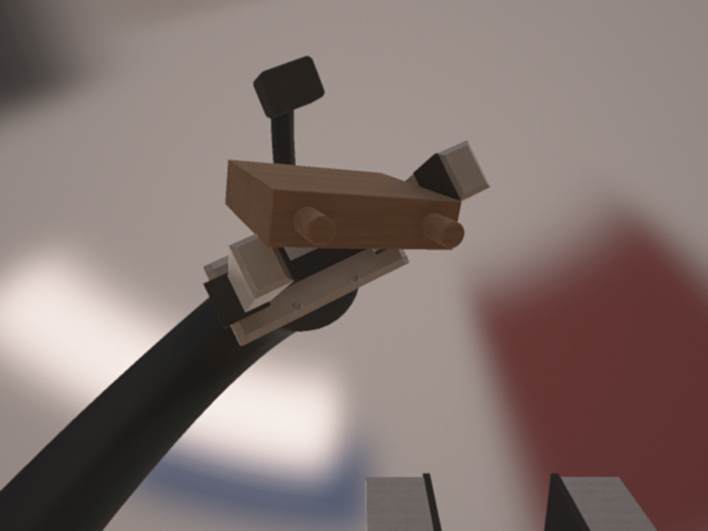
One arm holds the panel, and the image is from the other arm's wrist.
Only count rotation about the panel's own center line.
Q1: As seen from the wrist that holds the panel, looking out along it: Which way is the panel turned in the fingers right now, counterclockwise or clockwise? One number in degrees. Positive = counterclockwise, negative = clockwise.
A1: +26.5

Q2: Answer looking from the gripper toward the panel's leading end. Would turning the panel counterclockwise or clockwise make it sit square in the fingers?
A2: clockwise

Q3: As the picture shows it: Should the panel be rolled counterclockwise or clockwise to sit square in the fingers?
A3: counterclockwise

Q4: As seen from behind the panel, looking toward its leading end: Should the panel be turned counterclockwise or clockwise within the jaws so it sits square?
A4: clockwise
